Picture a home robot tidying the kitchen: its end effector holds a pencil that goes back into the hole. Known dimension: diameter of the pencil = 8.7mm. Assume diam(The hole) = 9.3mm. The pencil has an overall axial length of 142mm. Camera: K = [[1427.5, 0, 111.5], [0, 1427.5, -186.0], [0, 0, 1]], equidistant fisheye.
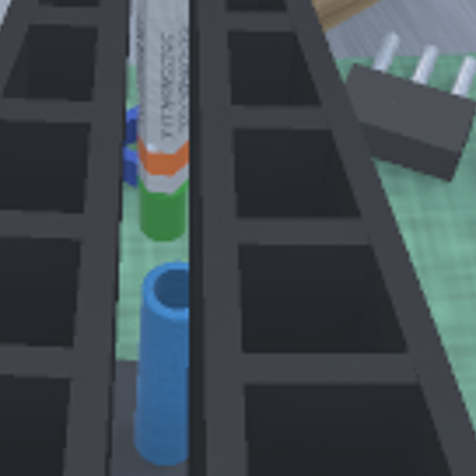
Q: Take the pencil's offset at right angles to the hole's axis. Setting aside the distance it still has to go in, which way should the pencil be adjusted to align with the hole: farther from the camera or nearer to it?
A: Nearer
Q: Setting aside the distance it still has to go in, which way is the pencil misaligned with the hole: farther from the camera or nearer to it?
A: Farther
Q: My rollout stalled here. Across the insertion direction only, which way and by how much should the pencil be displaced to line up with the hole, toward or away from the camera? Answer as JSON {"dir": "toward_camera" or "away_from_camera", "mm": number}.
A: {"dir": "toward_camera", "mm": 5}
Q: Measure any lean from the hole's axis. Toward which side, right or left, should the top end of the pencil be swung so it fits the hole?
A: right
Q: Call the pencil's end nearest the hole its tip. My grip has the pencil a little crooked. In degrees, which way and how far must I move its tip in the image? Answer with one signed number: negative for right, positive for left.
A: 2°
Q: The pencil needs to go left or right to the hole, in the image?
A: Right
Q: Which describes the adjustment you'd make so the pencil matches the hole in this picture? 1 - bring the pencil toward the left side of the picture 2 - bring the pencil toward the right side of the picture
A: 2
